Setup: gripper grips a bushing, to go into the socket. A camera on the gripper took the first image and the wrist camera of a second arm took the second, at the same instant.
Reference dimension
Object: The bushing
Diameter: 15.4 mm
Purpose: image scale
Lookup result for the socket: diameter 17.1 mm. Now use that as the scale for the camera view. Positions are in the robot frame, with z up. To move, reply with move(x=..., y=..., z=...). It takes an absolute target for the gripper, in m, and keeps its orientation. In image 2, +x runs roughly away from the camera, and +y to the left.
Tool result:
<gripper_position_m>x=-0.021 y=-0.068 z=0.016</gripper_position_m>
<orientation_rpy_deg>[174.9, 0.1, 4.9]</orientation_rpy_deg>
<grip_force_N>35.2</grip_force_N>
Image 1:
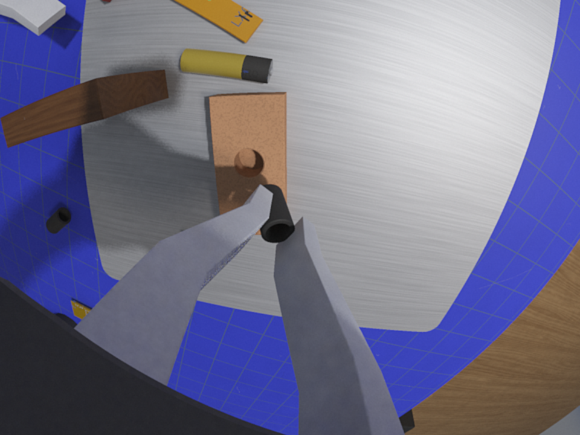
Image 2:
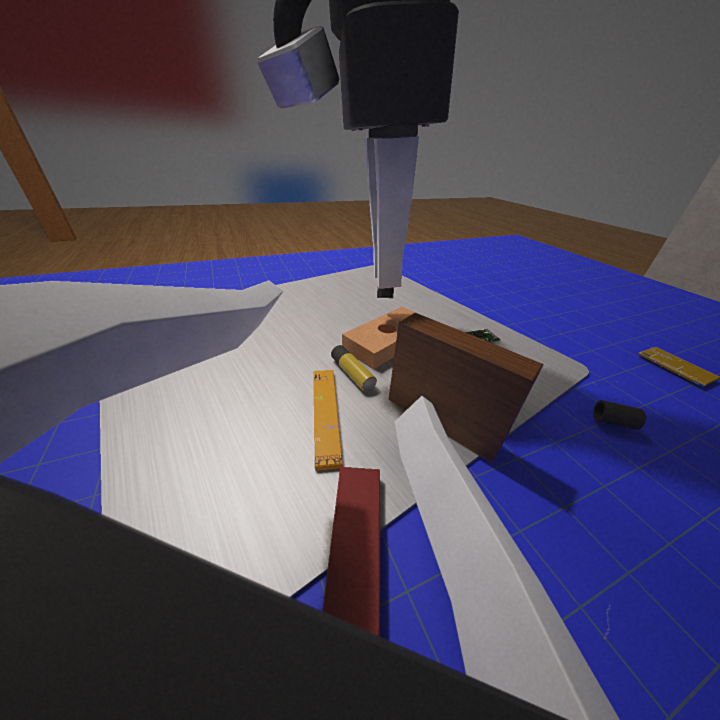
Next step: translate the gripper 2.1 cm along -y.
move(x=-0.021, y=-0.089, z=0.016)
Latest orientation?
[174.9, 0.1, 4.9]
